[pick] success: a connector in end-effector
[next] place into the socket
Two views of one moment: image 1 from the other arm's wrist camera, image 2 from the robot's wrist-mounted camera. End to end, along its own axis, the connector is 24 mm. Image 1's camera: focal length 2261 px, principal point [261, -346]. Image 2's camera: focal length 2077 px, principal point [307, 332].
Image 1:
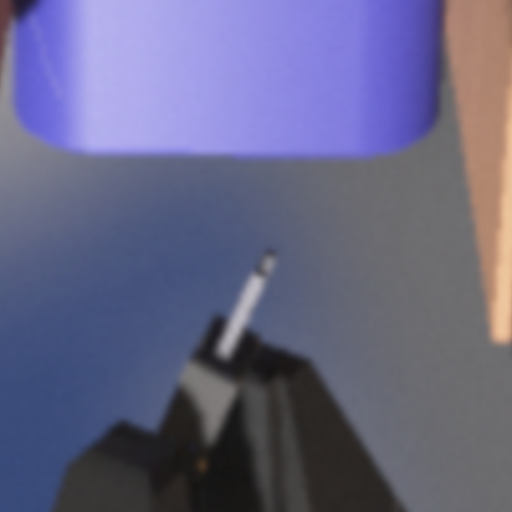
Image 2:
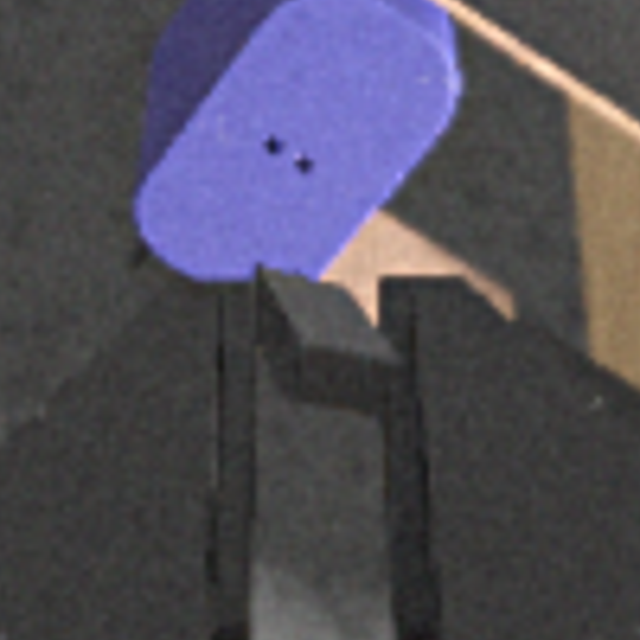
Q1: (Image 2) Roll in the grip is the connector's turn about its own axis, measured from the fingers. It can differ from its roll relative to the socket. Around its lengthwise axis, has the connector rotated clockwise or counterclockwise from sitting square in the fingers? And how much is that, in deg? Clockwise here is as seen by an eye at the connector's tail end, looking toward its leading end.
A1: Hard to tell from this view: probably between 41.0° clockwise and 9.0° clockwise. I'd look again from closer, or from another side.
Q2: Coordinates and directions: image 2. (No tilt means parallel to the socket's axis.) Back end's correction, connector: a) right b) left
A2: b
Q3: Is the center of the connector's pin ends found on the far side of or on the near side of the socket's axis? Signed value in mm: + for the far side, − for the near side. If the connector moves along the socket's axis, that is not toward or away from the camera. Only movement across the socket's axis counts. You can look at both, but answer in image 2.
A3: 2.3
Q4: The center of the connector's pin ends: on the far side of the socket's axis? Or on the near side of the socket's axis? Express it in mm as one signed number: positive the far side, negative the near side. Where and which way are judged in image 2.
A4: 2.3
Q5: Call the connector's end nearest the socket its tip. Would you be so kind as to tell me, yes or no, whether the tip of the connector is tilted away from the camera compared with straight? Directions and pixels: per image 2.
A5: Yes
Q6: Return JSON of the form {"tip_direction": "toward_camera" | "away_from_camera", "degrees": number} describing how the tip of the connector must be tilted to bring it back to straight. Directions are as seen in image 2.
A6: {"tip_direction": "toward_camera", "degrees": 18.1}
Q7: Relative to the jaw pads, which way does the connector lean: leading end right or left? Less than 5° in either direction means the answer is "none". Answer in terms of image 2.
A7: left
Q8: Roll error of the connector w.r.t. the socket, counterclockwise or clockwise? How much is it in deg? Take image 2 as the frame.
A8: Can't tell exactly from this view: probably between 3.0° clockwise and 29.0° counterclockwise. I'd look again from closer, or from another side.
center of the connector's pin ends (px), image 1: [265, 263]
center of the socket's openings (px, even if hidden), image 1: [233, 90]
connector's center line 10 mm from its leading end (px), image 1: [210, 383]
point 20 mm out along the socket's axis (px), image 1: [229, 361]
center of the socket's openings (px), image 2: [287, 156]
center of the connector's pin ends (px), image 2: [277, 273]
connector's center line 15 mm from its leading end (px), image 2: [315, 335]
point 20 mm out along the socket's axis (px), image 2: [285, 311]
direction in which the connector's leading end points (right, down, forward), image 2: [-0.17, -0.28, 0.95]
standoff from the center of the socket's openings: 12.0 mm
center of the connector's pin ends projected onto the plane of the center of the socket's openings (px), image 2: [279, 184]
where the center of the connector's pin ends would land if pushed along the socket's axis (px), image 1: [269, 97]
